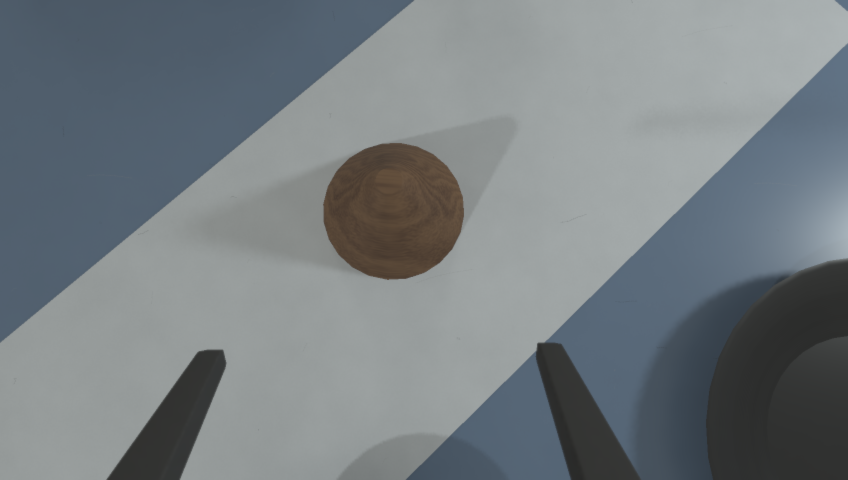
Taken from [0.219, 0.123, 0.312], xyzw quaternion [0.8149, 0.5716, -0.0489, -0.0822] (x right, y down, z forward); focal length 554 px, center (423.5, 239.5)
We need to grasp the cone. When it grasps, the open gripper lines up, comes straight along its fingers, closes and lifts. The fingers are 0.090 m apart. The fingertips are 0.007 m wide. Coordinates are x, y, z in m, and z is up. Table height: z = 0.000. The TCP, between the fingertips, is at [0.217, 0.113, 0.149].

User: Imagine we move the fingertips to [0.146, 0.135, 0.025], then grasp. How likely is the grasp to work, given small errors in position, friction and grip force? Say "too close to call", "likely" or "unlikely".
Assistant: too close to call
